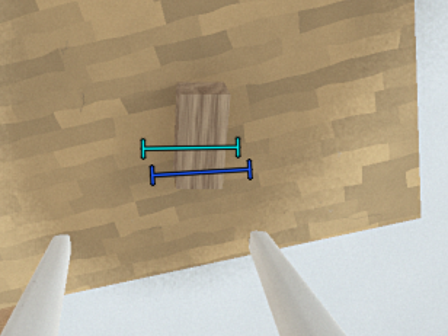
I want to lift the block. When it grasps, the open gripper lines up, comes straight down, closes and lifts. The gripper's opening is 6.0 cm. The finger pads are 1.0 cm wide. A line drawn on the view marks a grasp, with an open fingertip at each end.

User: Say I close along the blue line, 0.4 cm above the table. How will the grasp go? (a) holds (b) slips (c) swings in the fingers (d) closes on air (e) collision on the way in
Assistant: a
